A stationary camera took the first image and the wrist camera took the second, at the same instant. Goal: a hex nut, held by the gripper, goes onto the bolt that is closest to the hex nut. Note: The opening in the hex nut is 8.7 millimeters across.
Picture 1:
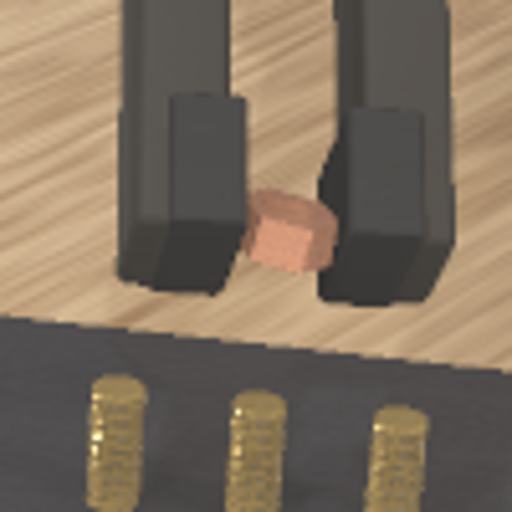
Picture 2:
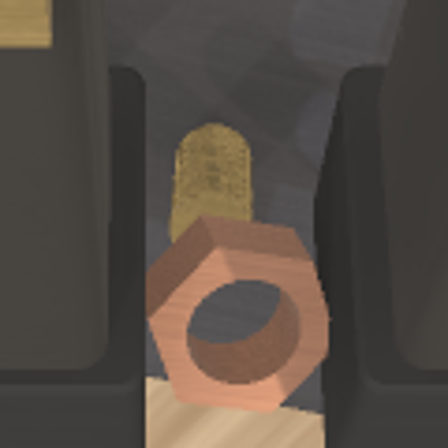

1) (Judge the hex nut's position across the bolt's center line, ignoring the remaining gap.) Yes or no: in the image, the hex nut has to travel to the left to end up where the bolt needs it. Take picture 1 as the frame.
Yes
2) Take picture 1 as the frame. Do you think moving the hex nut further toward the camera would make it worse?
No
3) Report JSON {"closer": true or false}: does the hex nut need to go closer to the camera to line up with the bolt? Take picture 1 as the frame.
{"closer": true}
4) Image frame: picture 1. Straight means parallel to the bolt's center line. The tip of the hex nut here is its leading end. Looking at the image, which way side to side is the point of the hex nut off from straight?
Left
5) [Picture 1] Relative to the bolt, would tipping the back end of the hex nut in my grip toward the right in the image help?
No
